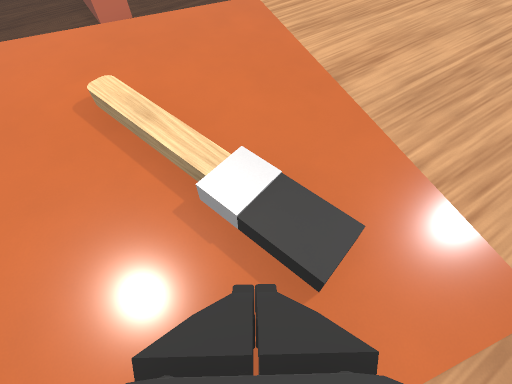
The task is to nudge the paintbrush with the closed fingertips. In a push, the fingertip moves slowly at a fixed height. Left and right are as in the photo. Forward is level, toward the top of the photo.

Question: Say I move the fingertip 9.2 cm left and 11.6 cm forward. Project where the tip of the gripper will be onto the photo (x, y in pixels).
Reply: [103, 101]

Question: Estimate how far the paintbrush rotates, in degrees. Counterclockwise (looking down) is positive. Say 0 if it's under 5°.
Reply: 0

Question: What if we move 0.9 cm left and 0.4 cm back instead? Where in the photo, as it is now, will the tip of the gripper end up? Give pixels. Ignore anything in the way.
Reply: [231, 308]
